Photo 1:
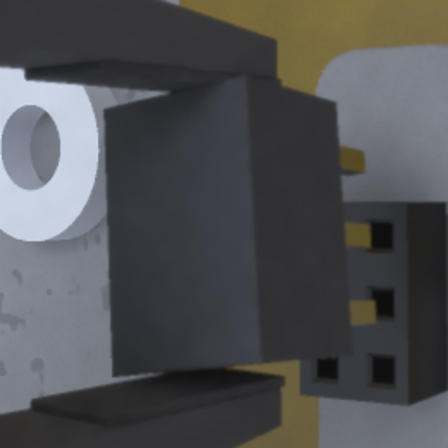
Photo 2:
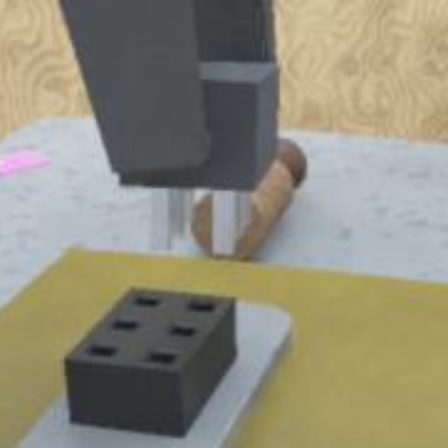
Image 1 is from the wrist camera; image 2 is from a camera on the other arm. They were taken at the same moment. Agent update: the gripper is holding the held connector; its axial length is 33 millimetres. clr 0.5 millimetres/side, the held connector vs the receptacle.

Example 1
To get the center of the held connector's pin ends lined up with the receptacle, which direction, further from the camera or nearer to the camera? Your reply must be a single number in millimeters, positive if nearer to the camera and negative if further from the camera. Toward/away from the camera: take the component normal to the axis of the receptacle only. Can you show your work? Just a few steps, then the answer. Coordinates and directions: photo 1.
Photo 1: leading end at (329, 242), receptacle at (351, 302)
Photo 2: leading end at (203, 235), receptacle at (153, 326)
Let g be the gap along the axis, d the offset away from photo 1's camera, and s the offset downward in photo 1
s ≈ -10.6 mm
In photo 1 it looks 1.7 mm out along the axis: 0.59 g + 0.81 d + 0.04 s = 1.7
In photo 2 it looks 17.6 mm out along the axis: 0.91 g + 0.09 d - 0.4 s = 17.6
Solving: g = 15.5 mm, d = -8.7 mm
=> -8.7
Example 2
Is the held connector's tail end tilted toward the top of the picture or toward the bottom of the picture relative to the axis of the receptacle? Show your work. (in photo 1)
Leading end at (329, 242)
30 mm back along its center line: (194, 230)
If it were straight, that would be at (193, 255)
The difference has a component of 24.8 px toward the top of the picture
At about 7.44 px/mm, that's 24.8 / 7.44 = 3.3 mm
Its tail end leans asin(3.3 / 30) = 6° that way, so its leading end points toward the bottom of the picture
=> Up
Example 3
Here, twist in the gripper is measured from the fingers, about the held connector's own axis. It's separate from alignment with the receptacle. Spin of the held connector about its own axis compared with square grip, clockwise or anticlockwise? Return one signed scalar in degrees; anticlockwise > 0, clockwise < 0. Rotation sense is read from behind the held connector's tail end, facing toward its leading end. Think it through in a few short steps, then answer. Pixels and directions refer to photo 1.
Across its leading end, its midline runs from (324, 158) to (335, 327)
Square in the fingers, that would run from (334, 157) to (324, 327)
So it's rolled about 8° anticlockwise
=> 8
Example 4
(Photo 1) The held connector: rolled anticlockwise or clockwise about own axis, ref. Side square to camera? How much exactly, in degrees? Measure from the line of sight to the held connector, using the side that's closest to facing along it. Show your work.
Across its leading end, its midline runs from (324, 158) to (335, 327)
Square to the camera, that would run from (338, 157) to (321, 327)
So it's rolled about 11° anticlockwise
=> 11 deg anticlockwise
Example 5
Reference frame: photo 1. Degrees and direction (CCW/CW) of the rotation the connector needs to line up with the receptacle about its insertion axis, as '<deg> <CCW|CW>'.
8 CW
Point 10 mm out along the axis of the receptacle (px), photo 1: (316, 308)
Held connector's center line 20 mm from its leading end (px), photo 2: (204, 136)
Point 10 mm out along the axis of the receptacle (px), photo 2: (151, 279)
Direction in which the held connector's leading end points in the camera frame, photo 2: [-0.03, 0.89, 0.45]
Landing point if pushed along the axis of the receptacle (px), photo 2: (205, 306)
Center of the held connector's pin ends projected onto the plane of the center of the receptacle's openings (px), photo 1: (383, 237)
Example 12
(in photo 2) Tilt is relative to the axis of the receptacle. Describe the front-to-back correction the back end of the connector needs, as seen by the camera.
Leaning toward the camera
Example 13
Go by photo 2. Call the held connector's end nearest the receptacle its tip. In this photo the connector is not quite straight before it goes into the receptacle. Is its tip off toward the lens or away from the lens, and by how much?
Toward the lens, 6°
